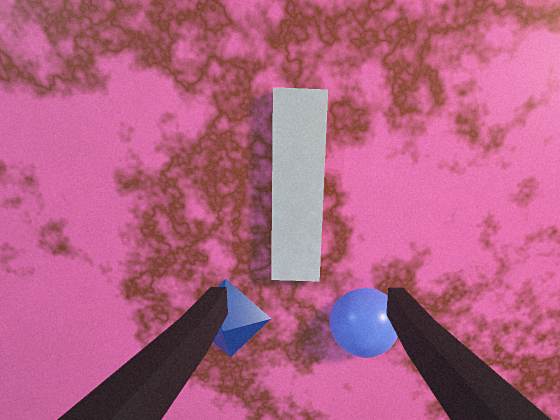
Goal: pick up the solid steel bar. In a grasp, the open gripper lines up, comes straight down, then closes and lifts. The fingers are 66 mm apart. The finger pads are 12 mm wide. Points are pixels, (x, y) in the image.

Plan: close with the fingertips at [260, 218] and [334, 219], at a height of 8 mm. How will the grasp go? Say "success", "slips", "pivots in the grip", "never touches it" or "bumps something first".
slips
